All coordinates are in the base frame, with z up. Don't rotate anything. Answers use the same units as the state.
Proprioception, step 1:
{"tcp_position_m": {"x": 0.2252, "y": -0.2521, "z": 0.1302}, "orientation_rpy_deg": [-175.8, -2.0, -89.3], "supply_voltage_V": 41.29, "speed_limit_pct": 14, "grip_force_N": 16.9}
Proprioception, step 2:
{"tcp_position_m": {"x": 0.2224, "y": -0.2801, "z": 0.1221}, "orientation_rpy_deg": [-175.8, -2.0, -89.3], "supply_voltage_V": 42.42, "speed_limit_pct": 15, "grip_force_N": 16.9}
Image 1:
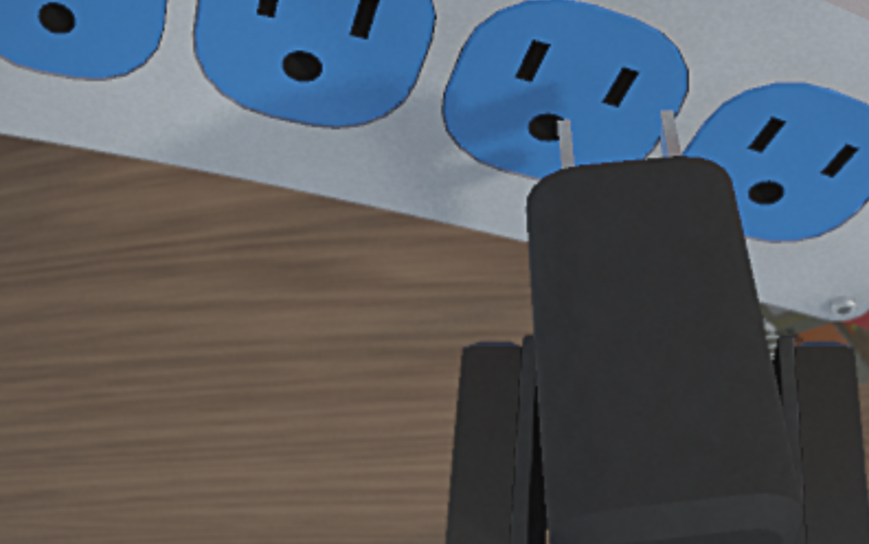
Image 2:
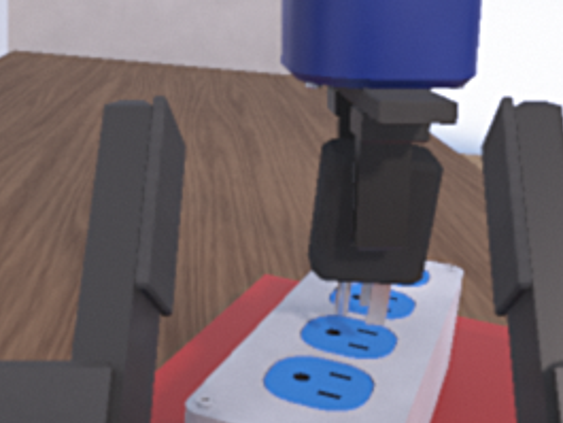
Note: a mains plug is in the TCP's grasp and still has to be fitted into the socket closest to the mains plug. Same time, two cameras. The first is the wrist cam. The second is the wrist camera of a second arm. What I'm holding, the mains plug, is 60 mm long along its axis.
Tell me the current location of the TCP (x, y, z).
{"x": 0.2224, "y": -0.2801, "z": 0.1221}
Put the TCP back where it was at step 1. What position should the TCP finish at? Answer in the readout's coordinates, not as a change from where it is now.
{"x": 0.2252, "y": -0.2521, "z": 0.1302}
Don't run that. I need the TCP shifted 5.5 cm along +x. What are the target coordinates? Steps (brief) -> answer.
Now at {"x": 0.2224, "y": -0.2801, "z": 0.1221}
Move by {"x": 0.0550, "y": 0.0000, "z": 0.0000}
x: 0.2224 + 0.0550 = 0.2774
y: -0.2801 + 0.0000 = -0.2801
z: 0.1221 + 0.0000 = 0.1221
Answer: {"x": 0.2774, "y": -0.2801, "z": 0.1221}
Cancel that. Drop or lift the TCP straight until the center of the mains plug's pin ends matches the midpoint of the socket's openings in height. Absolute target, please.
{"x": 0.2224, "y": -0.2801, "z": 0.1102}
